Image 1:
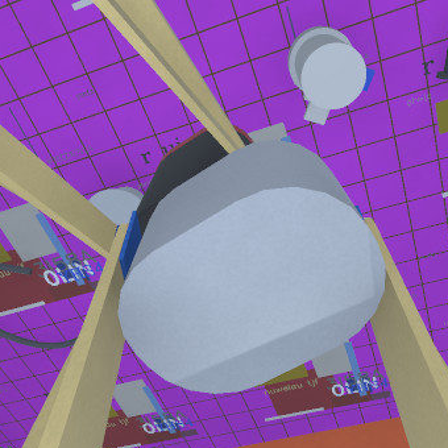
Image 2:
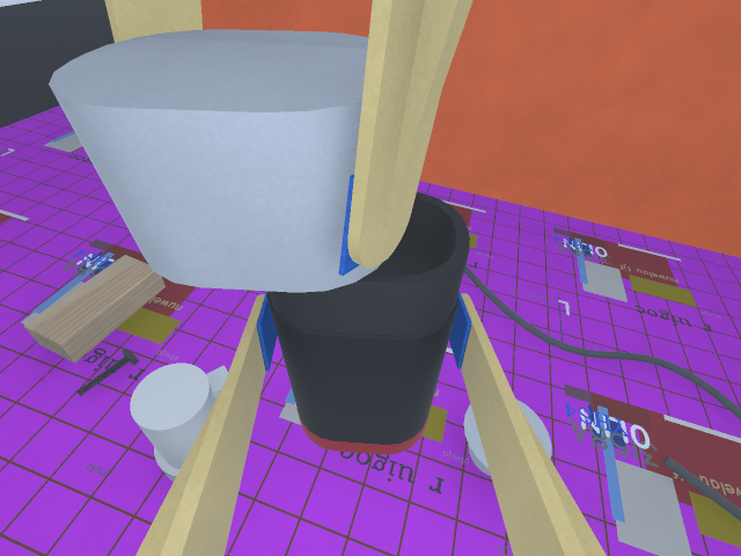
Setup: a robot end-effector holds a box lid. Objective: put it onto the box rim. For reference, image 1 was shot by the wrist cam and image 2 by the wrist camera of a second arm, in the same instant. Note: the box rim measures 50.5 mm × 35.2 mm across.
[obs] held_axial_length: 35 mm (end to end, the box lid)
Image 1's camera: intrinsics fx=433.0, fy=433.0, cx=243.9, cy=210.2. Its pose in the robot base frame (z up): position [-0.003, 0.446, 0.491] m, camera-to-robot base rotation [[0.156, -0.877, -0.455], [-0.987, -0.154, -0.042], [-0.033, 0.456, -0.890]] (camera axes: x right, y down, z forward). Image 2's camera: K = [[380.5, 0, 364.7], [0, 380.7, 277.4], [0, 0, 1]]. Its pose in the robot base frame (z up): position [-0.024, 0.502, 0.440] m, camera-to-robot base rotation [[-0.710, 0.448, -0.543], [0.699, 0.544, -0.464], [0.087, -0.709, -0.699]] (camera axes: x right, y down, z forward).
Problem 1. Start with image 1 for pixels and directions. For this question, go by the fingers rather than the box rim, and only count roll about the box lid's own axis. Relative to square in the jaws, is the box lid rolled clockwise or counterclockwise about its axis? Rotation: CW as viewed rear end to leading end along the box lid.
counterclockwise

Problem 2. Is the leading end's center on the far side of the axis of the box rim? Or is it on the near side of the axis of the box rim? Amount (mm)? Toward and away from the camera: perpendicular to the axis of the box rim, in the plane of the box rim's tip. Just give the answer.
15 mm to the near side

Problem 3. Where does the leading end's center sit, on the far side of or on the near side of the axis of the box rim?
near side
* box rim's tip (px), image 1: x=193, y=268
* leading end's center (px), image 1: x=245, y=228
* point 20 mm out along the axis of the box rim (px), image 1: x=187, y=309
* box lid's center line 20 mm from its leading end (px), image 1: x=248, y=265
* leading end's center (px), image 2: x=273, y=226
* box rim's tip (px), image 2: x=363, y=228
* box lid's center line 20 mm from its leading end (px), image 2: x=256, y=144
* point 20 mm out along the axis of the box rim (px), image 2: x=363, y=150
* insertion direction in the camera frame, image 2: [0.00, 0.70, 0.71]
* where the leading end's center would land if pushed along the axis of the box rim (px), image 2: x=275, y=234
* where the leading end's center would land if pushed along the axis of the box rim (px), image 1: x=245, y=224
